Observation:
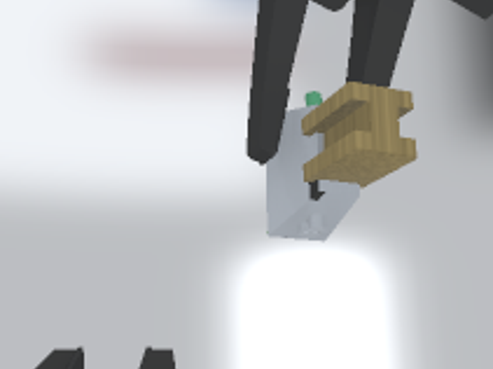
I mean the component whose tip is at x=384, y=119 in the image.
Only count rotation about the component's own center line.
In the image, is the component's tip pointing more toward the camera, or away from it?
toward
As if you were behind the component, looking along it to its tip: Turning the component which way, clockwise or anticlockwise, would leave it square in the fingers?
anticlockwise
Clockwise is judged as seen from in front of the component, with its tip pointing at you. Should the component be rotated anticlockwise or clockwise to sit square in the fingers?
clockwise
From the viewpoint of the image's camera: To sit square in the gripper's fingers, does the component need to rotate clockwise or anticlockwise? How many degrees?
16.5 degrees clockwise
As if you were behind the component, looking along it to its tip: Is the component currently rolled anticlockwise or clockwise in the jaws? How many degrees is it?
16.5 degrees clockwise
